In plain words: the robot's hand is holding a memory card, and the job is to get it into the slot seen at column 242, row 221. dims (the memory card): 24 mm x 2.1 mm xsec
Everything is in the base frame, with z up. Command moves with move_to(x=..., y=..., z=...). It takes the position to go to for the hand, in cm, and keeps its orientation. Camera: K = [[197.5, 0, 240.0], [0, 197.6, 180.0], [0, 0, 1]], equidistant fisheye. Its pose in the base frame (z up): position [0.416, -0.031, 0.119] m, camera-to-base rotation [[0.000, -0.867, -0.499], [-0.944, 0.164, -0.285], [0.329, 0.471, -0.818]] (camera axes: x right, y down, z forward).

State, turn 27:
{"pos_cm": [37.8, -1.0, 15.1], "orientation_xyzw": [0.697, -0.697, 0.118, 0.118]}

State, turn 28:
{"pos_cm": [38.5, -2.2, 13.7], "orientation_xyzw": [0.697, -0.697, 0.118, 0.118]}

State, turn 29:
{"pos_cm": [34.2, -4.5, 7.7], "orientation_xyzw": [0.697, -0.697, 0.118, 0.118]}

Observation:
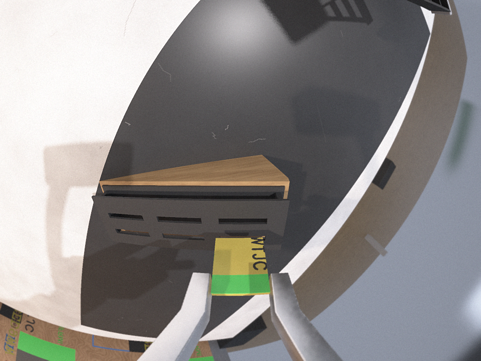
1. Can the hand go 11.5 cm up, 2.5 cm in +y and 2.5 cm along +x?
move_to(x=36.7, y=-2.0, z=19.2)

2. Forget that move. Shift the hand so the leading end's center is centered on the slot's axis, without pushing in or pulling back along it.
move_to(x=34.7, y=-4.7, z=7.8)
